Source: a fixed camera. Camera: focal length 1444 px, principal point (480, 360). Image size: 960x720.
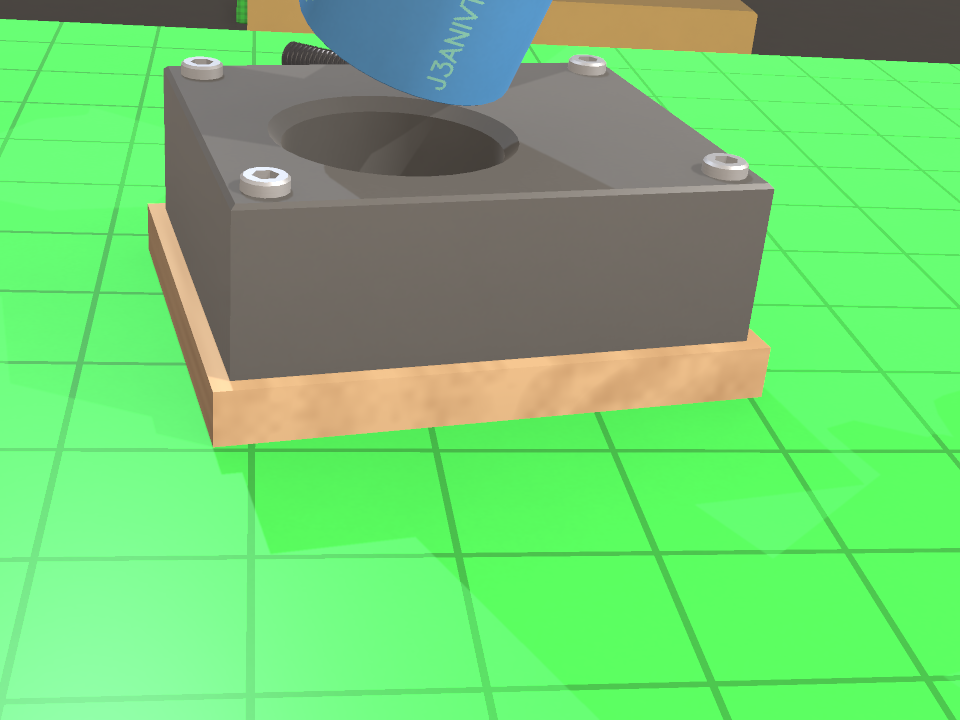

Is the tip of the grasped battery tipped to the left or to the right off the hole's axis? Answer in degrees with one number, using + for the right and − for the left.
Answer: -19
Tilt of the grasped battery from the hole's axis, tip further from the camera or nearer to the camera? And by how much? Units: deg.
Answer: further, 12 deg
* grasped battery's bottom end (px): (405, 40)
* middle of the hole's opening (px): (394, 133)
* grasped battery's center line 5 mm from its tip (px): (418, 10)
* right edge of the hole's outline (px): (505, 140)
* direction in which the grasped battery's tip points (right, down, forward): [-0.40, 0.72, 0.56]
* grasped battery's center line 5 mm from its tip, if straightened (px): (407, 5)
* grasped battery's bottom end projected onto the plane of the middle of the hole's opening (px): (400, 131)
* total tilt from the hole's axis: 22 deg
